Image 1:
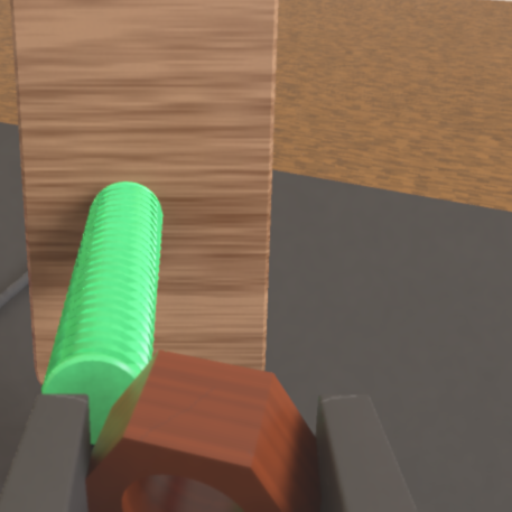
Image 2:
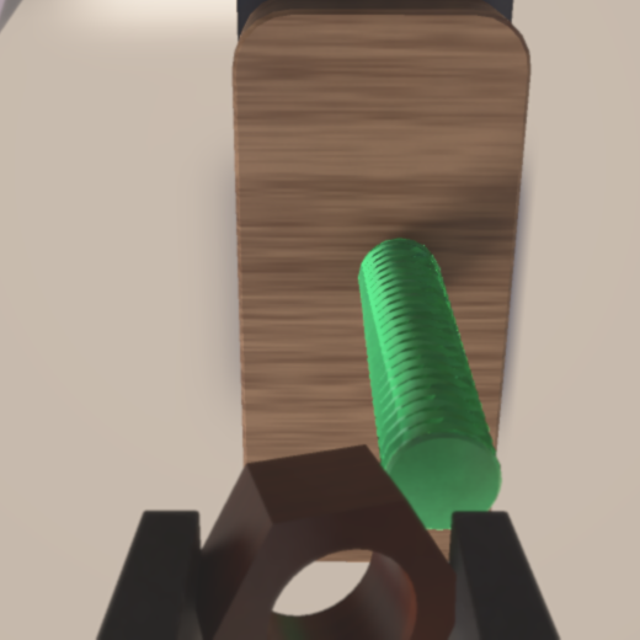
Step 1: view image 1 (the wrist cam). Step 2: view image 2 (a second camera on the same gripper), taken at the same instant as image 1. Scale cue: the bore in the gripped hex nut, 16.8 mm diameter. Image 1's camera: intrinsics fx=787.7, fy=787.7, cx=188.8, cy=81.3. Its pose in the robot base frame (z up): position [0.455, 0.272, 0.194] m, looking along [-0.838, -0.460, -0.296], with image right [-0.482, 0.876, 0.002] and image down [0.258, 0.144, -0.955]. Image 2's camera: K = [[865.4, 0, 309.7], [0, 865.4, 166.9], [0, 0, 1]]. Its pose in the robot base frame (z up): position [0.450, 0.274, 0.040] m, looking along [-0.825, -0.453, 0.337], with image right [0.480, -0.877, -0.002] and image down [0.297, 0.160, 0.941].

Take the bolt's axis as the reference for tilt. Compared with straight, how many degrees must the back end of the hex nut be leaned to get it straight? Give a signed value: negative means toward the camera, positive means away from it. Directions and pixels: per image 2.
+9°

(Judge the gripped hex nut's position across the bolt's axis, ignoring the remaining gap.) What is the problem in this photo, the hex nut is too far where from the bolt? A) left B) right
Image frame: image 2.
A

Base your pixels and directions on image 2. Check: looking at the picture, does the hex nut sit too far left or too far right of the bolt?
Too far left

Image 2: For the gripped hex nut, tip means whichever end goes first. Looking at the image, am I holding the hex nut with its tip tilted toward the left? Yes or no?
Yes

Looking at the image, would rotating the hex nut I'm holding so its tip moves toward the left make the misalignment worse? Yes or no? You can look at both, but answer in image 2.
Yes

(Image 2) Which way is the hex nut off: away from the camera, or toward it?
away

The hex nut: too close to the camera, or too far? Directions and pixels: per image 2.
Too far
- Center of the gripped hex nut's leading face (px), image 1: (216, 428)
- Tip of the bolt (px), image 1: (94, 403)
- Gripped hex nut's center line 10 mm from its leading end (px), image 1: (196, 496)
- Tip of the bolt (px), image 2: (443, 484)
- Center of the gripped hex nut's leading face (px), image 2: (308, 551)
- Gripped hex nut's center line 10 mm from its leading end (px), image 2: (333, 602)
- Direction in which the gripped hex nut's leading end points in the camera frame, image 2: [-0.27, -0.14, 0.95]
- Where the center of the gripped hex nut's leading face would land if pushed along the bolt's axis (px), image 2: (309, 502)
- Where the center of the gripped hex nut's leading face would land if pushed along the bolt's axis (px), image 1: (214, 386)

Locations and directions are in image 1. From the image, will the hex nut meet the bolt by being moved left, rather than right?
Yes

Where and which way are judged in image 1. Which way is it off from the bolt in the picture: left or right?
Right
